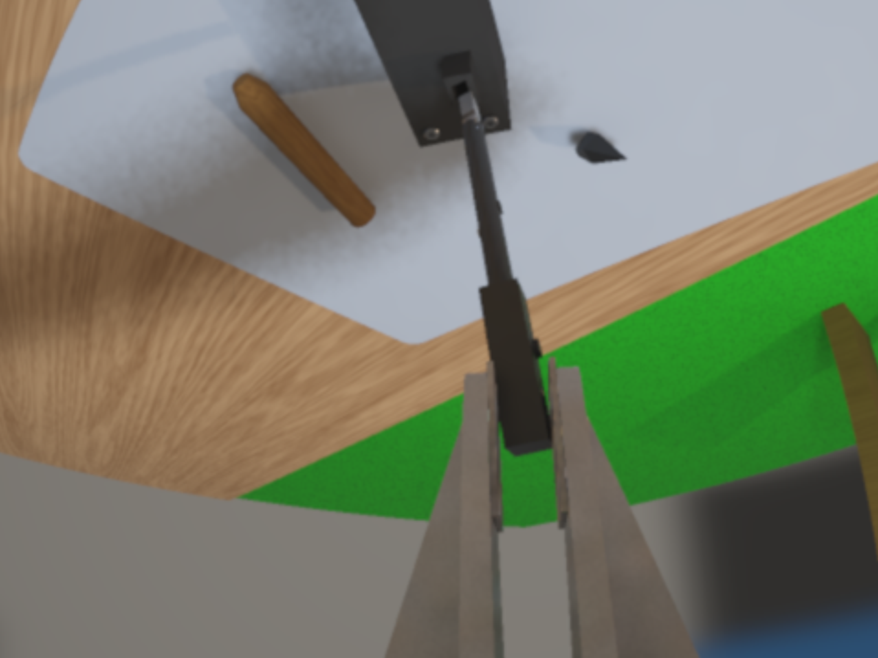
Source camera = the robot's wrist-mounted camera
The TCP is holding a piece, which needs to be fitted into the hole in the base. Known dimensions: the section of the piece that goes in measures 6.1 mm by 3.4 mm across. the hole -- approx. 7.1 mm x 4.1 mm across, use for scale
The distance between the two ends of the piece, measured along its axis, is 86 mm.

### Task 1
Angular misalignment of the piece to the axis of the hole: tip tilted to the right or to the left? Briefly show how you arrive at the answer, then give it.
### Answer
Tip at (467, 100)
50 mm back along its center line: (498, 270)
If it were straight, that would be at (471, 268)
The difference has a component of 27.6 px to the right
At about 5.13 px/mm, that's 27.6 / 5.13 = 5.4 mm
Its back end leans asin(5.4 / 50) = 6° that way, so its tip points to the left
Answer: Left
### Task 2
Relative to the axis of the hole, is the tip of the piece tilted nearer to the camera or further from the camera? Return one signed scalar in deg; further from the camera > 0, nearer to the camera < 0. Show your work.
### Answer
If it were straight, the piece would be seen about 40° from end-on
It's seen about 42° from end-on
Its back end leans 42 - 40 = 2° further from the camera, so its tip points nearer to the camera
Answer: -2
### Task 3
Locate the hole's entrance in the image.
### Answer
(461, 91)
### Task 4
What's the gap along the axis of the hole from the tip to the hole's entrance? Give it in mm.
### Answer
5.9 mm
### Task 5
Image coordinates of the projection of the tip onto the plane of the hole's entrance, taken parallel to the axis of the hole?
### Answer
(467, 86)
